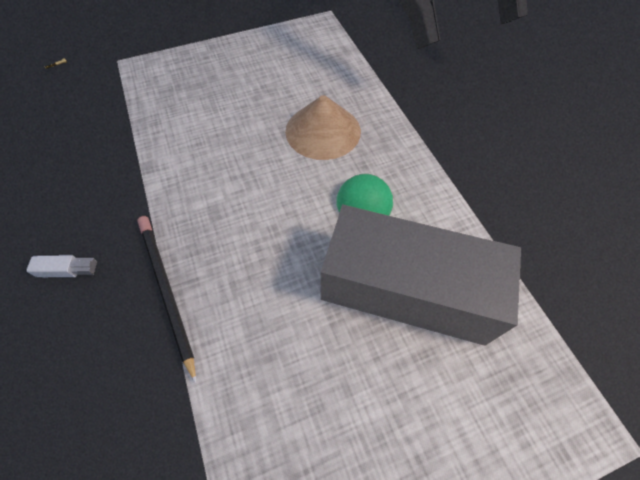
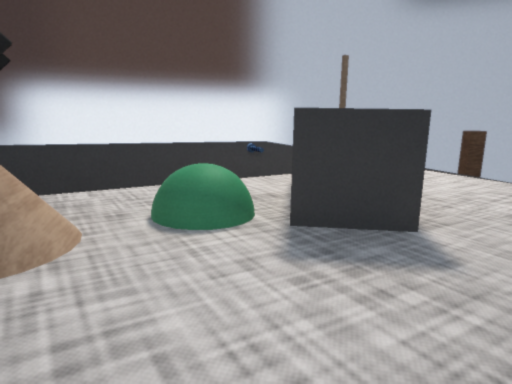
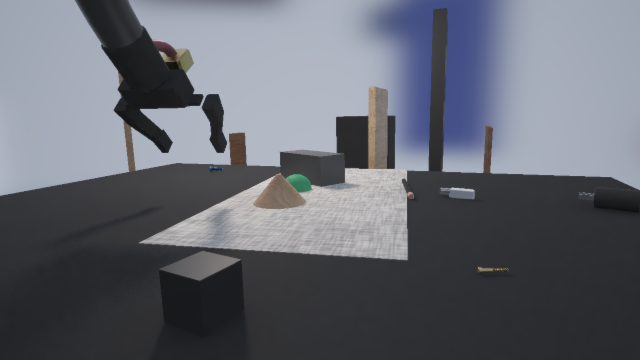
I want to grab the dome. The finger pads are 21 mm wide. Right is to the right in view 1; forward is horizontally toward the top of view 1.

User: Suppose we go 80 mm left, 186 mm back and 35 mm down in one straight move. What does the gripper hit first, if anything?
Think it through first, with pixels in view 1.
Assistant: Path of the gripper's tip: (472, 32) to (393, 236)
Height above the table: 78 mm to 43 mm
After 161 mm, a finger hits the block at (354, 207).
Answer: The block
